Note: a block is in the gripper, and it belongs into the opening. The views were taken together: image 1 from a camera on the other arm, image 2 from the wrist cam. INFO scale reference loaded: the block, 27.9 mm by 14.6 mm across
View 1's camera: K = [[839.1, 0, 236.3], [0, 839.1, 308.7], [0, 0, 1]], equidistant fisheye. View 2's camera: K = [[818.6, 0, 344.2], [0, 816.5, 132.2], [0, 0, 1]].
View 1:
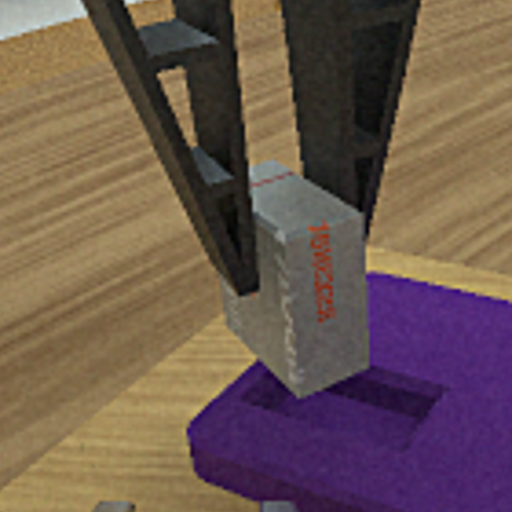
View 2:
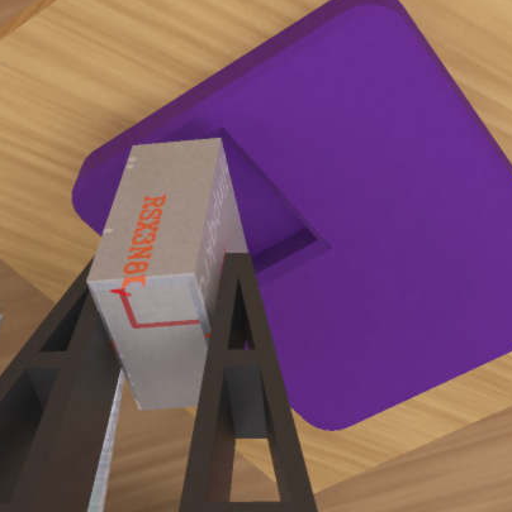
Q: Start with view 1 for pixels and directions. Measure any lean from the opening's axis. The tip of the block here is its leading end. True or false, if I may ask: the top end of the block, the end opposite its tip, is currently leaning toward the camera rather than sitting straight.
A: True
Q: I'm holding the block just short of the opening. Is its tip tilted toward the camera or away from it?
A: Away from the camera.
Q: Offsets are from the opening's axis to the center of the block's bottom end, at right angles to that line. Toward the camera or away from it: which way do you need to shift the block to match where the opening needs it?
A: Toward
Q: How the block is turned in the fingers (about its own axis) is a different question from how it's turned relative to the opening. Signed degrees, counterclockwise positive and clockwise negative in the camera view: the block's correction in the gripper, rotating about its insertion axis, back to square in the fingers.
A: -5.4°
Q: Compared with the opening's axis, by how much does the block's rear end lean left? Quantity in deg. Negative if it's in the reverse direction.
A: 0.8
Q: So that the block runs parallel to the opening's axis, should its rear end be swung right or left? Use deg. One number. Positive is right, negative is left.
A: 0.8
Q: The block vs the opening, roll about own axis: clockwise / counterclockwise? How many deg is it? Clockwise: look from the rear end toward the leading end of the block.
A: 27.6° clockwise
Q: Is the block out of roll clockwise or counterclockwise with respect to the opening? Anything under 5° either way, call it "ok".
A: Clockwise
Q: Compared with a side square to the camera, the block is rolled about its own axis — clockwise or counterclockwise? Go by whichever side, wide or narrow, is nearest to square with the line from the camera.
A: Counterclockwise
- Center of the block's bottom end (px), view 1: (294, 349)
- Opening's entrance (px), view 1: (344, 394)
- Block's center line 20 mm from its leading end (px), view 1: (285, 256)
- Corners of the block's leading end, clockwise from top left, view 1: (232, 329), (288, 306), (362, 370), (302, 398)
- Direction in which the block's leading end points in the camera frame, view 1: [0.12, 0.83, 0.55]
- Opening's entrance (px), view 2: (234, 216)
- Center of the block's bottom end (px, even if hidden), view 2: (195, 202)
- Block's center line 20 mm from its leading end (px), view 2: (177, 287)
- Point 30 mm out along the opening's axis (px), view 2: (221, 337)
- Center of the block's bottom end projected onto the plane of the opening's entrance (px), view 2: (199, 179)
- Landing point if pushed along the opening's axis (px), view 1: (297, 379)
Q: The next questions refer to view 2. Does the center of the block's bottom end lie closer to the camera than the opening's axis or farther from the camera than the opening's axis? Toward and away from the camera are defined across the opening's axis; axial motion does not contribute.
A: Closer
